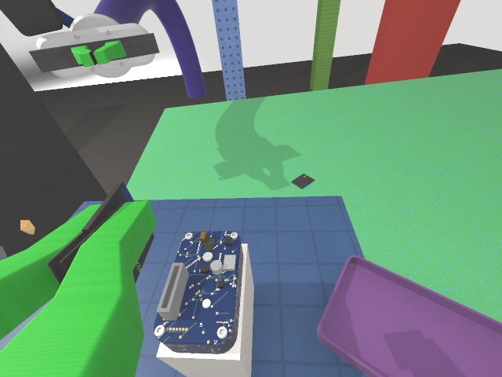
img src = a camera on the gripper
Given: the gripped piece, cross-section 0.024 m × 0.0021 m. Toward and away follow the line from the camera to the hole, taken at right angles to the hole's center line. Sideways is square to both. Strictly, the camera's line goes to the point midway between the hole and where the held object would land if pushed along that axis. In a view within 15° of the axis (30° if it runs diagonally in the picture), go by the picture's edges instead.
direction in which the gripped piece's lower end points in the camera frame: [0.10, 0.79, 0.61]
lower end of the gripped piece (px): x=143, y=259
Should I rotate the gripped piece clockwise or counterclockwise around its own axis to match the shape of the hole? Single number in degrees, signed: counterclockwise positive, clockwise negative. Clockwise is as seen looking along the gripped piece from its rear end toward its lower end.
-5
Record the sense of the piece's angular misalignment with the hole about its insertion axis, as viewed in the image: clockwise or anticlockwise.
anticlockwise
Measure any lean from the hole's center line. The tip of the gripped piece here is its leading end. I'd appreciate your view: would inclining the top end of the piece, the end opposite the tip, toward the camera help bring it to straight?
Yes
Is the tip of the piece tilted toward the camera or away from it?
toward
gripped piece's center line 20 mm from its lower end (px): x=121, y=226
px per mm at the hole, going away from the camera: 1.4
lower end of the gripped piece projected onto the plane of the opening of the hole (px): x=175, y=302
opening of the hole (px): x=170, y=285
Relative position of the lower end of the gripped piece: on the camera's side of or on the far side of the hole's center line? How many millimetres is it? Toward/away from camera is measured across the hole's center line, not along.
10.7 mm to the camera's side
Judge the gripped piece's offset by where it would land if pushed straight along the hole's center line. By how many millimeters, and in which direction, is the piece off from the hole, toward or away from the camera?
10.7 mm toward the camera
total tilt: 4°
